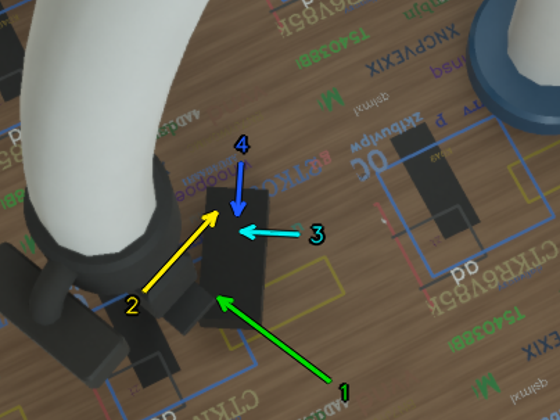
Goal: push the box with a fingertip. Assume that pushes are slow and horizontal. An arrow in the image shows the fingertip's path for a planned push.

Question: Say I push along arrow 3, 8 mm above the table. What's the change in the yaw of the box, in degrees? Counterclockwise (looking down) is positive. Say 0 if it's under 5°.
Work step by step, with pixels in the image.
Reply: The push goes from (297, 234) to (242, 231).
In the image, it goes mostly left.
The center of mass is at (234, 258).
The push's line passes above the center of mass.
Pushing left, above the center of mass, turns it counterclockwise.
Answer: 33
